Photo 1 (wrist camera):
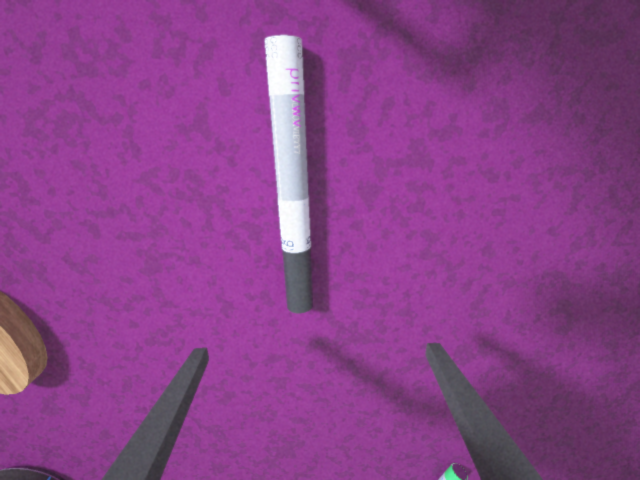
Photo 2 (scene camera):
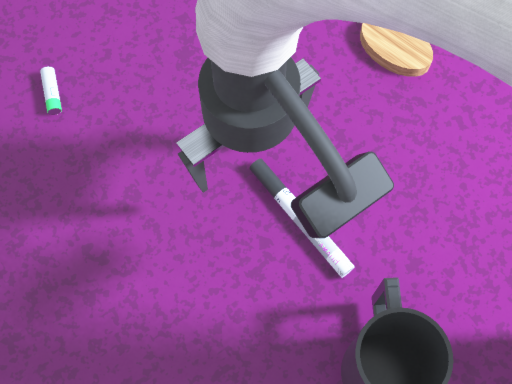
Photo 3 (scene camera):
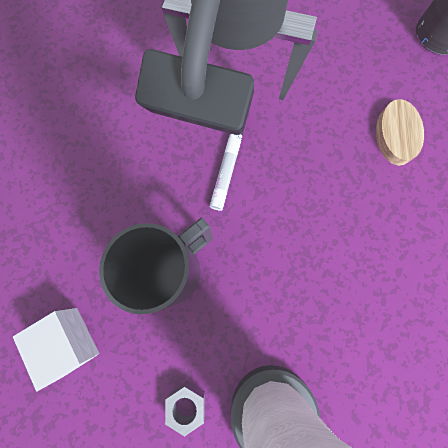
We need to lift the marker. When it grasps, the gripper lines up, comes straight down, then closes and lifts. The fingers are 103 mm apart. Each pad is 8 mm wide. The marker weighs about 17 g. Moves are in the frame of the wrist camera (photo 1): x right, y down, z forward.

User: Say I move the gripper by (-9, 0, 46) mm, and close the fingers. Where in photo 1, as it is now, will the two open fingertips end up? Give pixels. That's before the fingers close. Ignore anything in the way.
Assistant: (221, 326) and (387, 323)

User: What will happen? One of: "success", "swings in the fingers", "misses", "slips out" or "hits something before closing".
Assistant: misses
